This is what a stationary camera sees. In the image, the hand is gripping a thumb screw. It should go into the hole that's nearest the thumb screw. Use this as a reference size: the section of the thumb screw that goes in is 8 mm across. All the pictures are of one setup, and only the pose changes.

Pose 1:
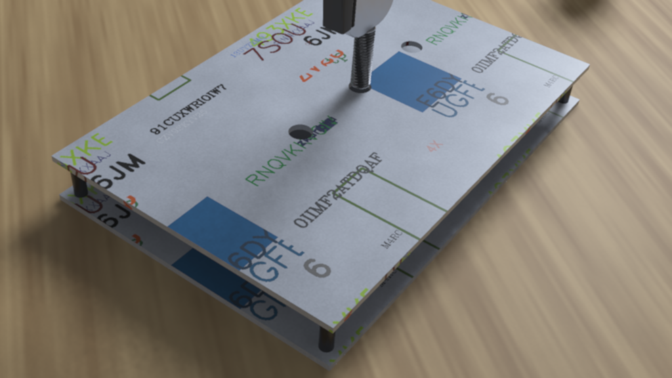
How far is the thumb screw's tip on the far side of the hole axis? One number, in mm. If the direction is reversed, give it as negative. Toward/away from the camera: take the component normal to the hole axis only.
0
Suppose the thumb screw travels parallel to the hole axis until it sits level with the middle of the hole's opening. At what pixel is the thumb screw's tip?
(359, 86)

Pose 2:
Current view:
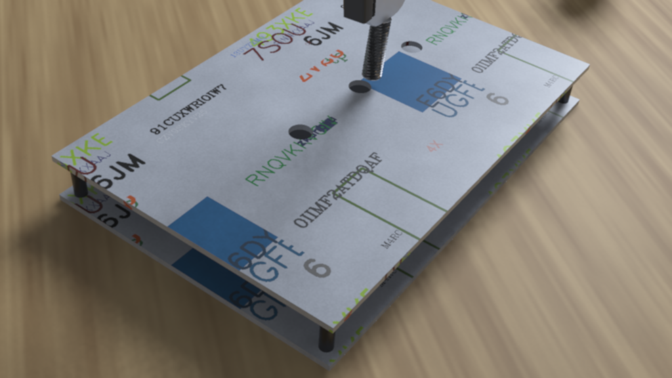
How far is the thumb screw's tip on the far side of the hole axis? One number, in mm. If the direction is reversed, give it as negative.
2
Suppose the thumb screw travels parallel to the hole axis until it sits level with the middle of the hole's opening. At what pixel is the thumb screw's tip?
(370, 84)

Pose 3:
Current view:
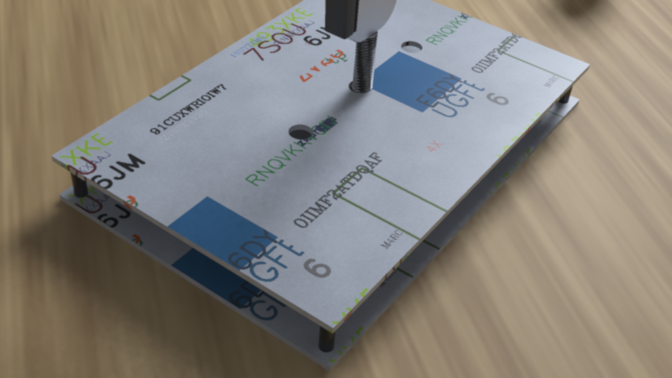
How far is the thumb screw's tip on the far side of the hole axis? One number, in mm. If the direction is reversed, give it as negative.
-1
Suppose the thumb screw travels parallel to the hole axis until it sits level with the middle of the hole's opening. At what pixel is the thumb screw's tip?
(362, 88)

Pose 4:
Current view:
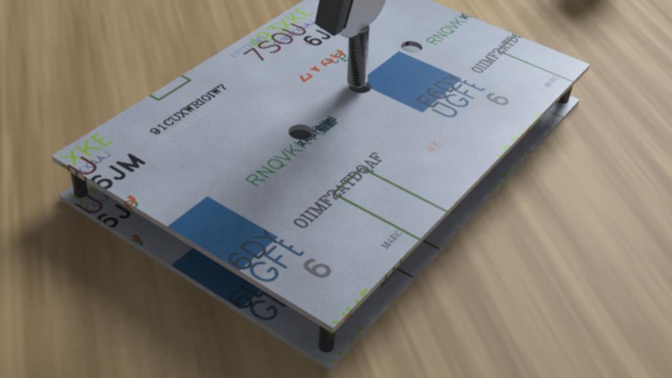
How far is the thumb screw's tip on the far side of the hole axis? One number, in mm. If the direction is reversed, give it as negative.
0
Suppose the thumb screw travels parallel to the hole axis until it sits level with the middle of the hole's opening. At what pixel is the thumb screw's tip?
(356, 86)

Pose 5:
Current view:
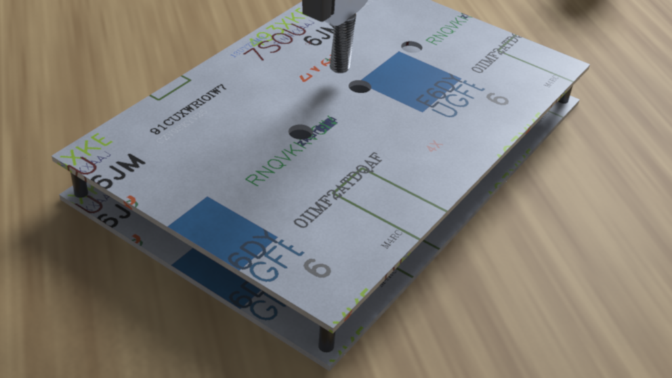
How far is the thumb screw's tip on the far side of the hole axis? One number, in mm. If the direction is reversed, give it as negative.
3
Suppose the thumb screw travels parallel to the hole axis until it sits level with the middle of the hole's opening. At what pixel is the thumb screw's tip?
(338, 80)

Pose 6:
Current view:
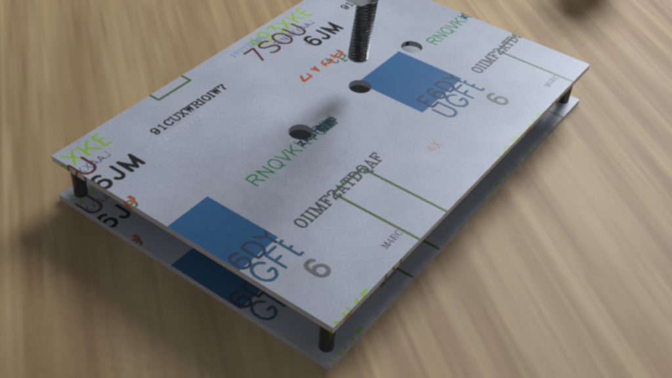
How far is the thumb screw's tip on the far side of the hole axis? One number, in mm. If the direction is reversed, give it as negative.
1
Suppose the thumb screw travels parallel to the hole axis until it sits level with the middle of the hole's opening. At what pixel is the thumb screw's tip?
(355, 84)

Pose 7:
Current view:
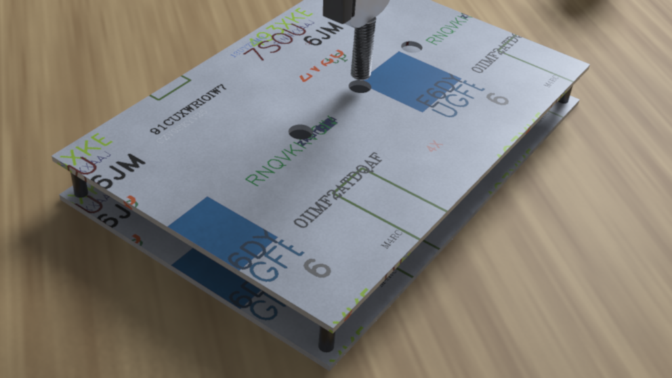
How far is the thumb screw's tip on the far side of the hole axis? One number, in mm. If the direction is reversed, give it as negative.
0
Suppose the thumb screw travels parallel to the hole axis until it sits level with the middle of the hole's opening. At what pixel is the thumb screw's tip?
(359, 86)
